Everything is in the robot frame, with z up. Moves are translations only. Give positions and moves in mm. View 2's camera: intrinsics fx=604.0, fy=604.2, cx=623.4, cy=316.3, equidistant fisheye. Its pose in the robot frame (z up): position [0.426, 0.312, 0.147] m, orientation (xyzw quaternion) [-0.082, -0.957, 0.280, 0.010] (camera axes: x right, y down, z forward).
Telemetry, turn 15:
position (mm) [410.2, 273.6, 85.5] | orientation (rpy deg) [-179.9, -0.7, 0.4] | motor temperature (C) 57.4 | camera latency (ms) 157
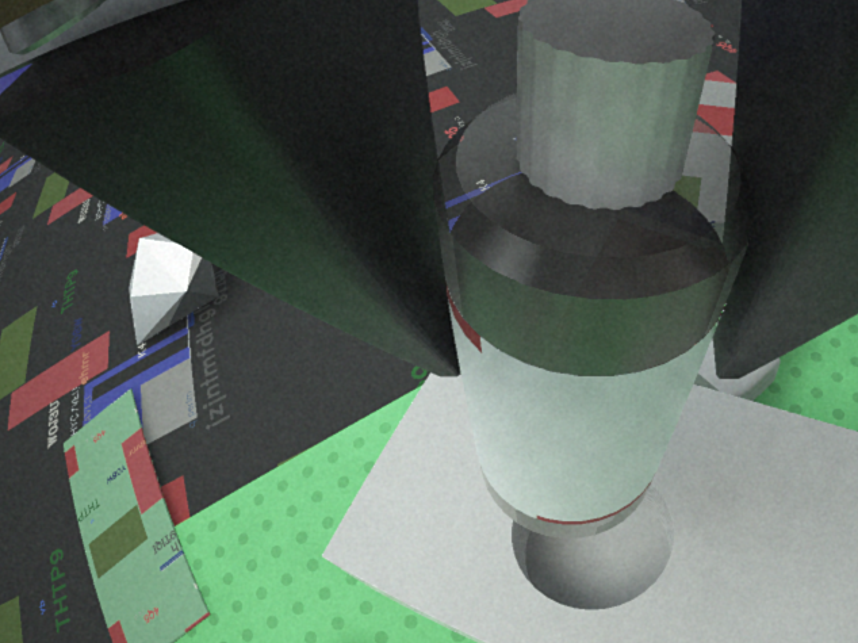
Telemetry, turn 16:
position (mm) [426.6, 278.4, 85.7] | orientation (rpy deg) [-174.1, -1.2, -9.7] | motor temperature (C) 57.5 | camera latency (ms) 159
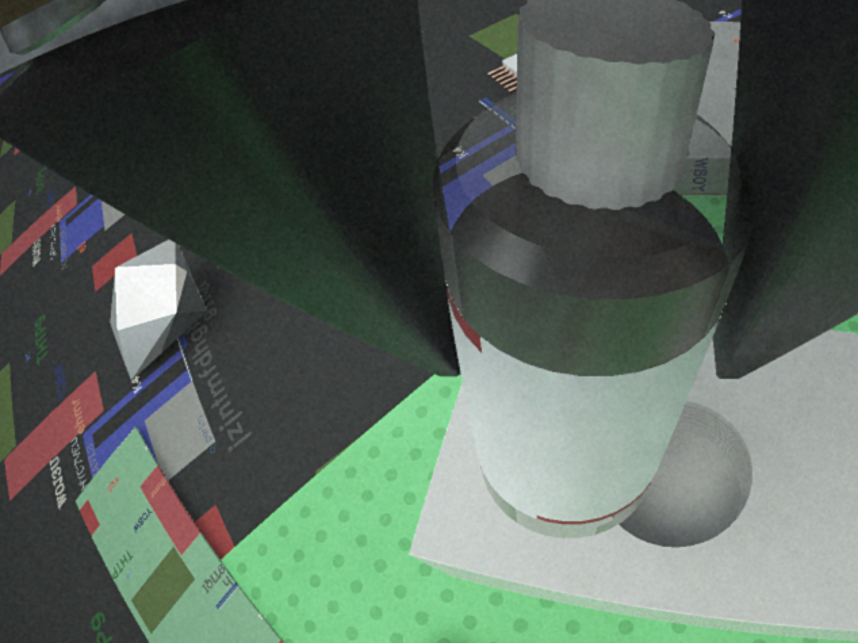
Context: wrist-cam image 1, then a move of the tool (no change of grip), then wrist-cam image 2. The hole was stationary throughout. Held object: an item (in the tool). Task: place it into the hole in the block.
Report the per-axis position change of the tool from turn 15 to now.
[16.4, 4.8, 0.2]
